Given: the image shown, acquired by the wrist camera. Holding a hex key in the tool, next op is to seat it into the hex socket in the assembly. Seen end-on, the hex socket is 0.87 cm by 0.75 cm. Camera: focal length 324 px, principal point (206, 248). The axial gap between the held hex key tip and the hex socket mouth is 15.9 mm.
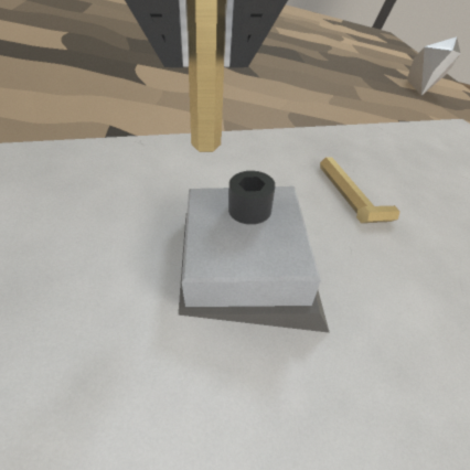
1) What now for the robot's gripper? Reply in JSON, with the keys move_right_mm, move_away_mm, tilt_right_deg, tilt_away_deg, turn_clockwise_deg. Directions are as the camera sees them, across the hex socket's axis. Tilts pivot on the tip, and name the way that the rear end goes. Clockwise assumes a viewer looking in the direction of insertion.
{"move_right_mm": 13.7, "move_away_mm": 4.6, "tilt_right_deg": -2, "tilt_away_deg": -1, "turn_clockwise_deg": 1}
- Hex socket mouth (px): (251, 183)
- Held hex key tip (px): (206, 146)
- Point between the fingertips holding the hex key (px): (206, 61)
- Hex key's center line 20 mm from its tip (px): (206, 66)
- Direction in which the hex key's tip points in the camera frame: [0.00, 0.68, 0.73]
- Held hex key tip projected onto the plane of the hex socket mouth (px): (208, 192)
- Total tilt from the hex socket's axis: 2.3°
